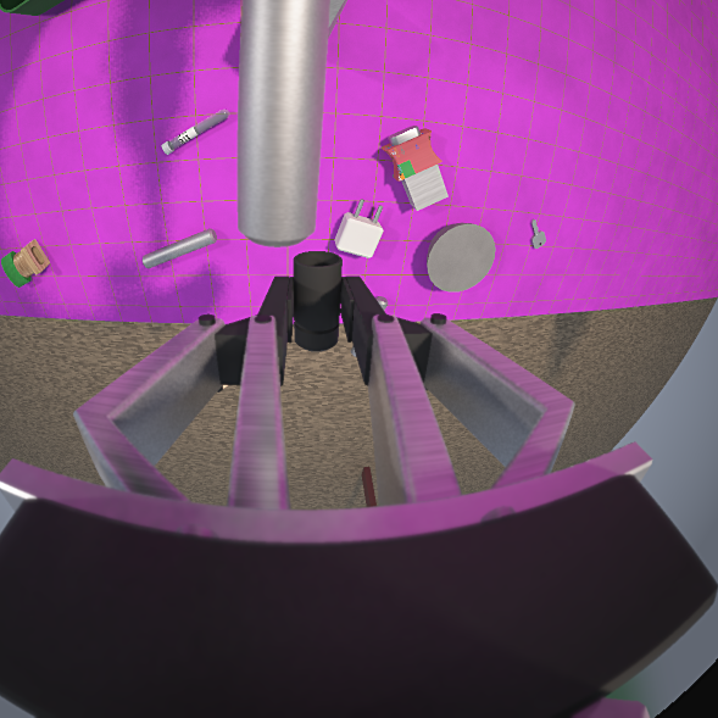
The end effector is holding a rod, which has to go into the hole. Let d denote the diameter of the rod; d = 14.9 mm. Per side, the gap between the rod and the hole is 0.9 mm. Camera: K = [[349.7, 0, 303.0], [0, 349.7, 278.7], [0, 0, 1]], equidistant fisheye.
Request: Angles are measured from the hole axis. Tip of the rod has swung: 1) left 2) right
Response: 1

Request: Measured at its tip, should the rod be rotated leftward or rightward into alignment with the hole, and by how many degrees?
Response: Rightward, 3°

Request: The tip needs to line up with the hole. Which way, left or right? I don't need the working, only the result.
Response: right

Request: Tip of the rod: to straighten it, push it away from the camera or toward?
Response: Toward

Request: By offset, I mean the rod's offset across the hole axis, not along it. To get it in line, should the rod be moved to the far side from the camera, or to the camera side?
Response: To the far side from the camera, 62.0 mm.

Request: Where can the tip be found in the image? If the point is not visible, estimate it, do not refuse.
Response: [276, 236]

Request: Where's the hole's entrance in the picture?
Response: [317, 258]

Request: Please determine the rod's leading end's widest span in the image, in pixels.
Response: 56

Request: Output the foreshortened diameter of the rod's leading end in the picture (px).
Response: 20

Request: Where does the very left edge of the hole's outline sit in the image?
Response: [296, 258]

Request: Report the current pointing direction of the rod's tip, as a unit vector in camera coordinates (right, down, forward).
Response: [-0.05, 0.88, 0.47]

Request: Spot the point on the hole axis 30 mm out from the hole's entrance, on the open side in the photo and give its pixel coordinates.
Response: [318, 180]

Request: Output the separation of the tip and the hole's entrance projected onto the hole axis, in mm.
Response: 27.1

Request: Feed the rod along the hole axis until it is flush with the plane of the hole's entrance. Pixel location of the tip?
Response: [280, 352]

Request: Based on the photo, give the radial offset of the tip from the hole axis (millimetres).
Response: 62.9
